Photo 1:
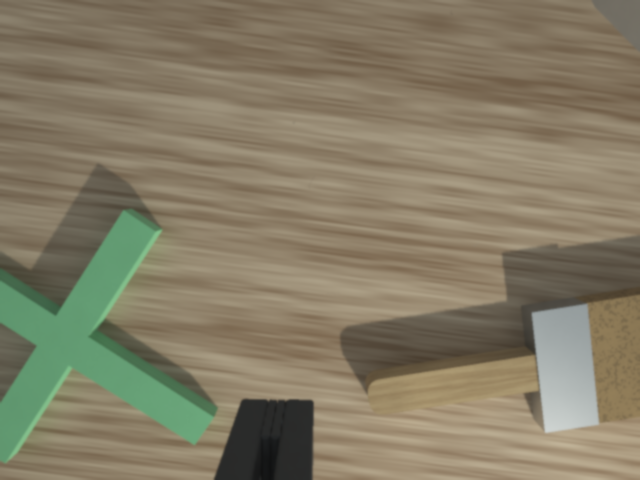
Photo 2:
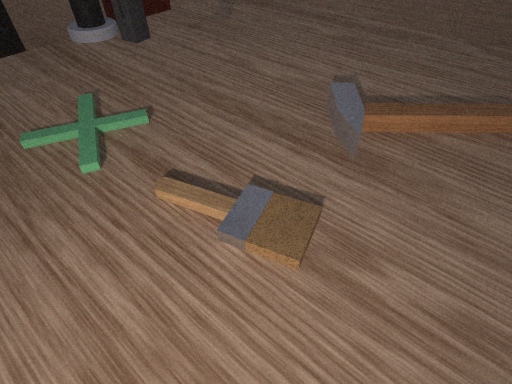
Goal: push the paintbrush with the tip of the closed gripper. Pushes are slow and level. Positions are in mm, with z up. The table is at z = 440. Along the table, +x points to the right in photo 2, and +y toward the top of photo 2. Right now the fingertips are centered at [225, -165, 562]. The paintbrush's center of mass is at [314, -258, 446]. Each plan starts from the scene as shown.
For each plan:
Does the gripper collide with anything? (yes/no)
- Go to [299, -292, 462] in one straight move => no
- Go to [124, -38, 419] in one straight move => yes
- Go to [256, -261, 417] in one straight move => yes
